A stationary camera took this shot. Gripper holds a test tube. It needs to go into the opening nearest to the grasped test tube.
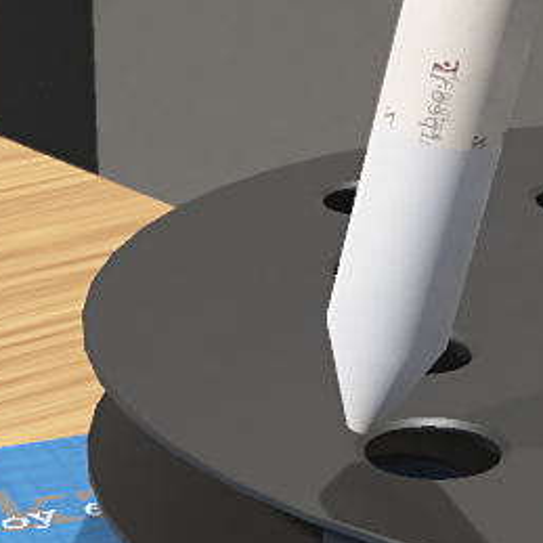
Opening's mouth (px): [432, 447]
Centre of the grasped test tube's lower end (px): [362, 426]
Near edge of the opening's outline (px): [433, 475]
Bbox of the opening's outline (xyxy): [363, 421, 502, 475]
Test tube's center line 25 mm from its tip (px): [393, 307]
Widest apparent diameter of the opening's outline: 138 px
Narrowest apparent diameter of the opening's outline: 54 px
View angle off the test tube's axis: 63°
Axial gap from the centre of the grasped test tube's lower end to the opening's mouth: 7 mm
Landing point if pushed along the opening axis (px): [361, 459]
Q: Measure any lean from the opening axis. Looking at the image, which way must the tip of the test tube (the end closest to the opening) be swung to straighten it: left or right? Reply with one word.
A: right
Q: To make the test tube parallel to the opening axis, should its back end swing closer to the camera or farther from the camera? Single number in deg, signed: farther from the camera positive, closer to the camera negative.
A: +5
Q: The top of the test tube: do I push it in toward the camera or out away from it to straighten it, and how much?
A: Out away from the camera, 5 degrees
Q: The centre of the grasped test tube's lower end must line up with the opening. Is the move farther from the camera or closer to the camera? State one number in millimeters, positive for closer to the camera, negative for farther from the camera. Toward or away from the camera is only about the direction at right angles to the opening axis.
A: -7
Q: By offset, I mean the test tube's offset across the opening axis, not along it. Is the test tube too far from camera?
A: No
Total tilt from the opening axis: 13°
